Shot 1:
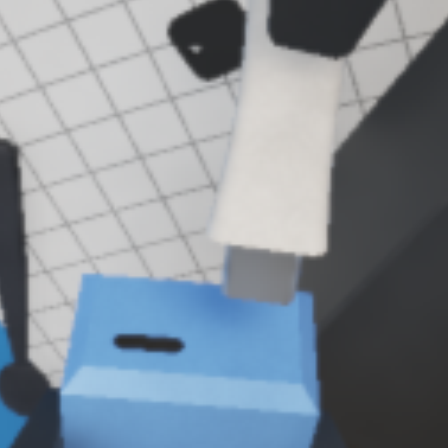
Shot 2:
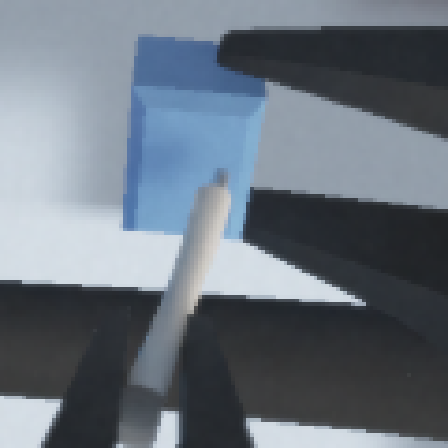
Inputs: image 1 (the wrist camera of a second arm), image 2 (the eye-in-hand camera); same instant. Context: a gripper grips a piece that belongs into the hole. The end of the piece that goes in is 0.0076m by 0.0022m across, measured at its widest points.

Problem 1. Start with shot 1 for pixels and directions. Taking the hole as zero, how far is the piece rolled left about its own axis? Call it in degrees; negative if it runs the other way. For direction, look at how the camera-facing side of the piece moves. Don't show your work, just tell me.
4

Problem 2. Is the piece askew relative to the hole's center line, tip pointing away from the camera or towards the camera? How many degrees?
12° towards

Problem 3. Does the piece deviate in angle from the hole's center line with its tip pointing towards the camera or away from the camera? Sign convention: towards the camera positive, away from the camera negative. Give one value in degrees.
12

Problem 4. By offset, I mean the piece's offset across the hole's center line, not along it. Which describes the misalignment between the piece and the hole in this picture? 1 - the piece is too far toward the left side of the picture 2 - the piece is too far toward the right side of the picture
2

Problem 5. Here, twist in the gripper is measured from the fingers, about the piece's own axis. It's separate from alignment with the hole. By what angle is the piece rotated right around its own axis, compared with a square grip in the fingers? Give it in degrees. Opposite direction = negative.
-4

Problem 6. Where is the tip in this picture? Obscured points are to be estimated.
[257, 296]

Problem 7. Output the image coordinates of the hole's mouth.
[148, 343]

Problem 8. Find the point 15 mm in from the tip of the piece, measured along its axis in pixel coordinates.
[278, 160]

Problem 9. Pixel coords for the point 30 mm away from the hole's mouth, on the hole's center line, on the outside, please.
[162, 105]

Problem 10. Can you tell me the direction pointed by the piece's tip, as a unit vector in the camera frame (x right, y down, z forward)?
[-0.10, 0.75, 0.65]

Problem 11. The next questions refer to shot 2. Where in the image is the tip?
[218, 188]

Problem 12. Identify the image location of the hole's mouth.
[207, 204]

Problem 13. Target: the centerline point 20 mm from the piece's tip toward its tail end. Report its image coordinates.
[184, 288]

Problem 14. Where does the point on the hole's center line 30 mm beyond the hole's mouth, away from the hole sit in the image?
[203, 358]

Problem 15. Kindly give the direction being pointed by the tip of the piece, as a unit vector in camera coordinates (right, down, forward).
[0.26, -0.74, 0.62]

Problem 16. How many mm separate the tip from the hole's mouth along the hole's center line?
8.9 mm

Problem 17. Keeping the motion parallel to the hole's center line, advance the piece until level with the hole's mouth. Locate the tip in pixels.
[218, 148]

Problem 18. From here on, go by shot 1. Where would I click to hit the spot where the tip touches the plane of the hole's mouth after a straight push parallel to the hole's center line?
[246, 354]
